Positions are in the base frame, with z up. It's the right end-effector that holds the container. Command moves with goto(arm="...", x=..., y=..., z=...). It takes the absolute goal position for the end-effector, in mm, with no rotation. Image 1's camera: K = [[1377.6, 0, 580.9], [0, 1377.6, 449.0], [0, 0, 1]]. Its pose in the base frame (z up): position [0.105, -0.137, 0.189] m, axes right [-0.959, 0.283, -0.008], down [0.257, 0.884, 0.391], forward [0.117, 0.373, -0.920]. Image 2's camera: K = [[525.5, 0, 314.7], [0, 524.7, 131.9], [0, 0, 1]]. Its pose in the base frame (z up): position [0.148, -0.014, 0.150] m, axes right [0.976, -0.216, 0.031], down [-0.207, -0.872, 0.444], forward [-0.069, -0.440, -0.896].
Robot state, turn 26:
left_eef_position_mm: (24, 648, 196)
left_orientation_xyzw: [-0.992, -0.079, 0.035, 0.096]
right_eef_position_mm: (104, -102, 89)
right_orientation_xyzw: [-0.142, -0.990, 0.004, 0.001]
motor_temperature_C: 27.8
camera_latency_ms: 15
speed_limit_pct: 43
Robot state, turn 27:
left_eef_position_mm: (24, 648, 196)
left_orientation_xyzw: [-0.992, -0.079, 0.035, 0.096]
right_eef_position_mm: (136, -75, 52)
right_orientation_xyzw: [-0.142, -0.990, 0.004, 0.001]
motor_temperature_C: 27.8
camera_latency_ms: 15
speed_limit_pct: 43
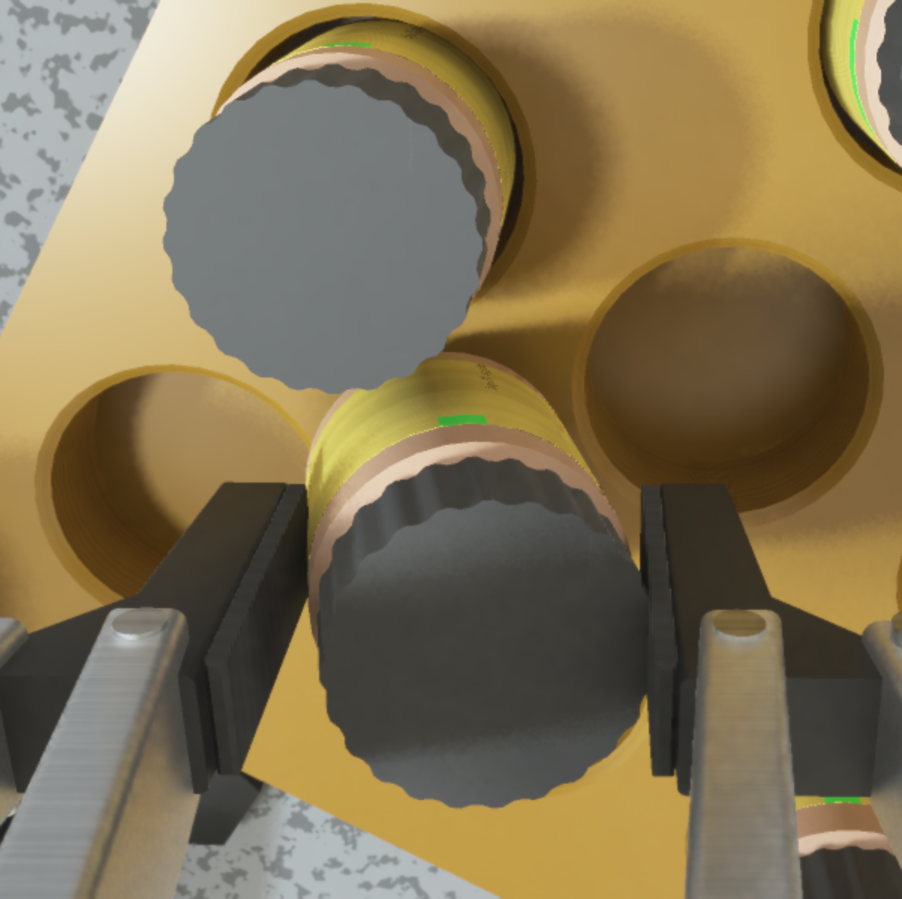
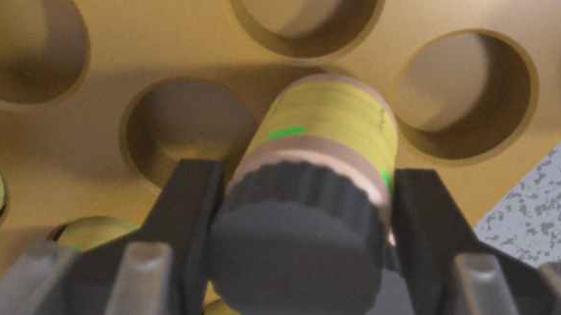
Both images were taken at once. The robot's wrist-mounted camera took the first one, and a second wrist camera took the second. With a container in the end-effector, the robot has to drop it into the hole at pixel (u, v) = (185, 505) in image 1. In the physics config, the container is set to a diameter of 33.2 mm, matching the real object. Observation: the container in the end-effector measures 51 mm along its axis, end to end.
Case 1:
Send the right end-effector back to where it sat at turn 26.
goto(arm="right", x=104, y=-102, z=89)
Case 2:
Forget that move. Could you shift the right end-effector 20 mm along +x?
goto(arm="right", x=156, y=-75, z=52)
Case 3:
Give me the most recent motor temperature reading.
27.8 C
